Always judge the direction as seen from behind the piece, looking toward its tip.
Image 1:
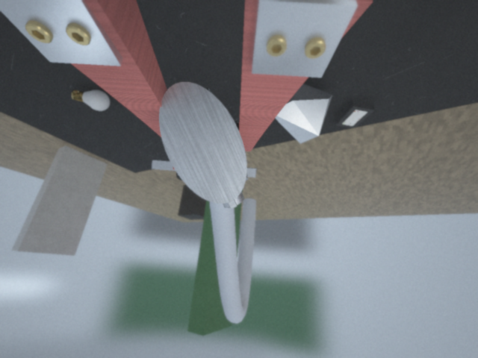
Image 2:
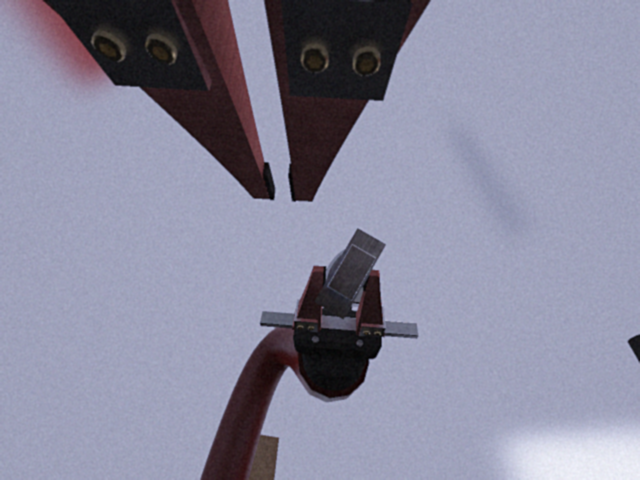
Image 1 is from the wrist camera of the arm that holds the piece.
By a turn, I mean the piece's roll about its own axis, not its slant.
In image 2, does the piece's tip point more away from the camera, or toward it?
Toward
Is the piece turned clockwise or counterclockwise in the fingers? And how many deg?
Counterclockwise, 27°
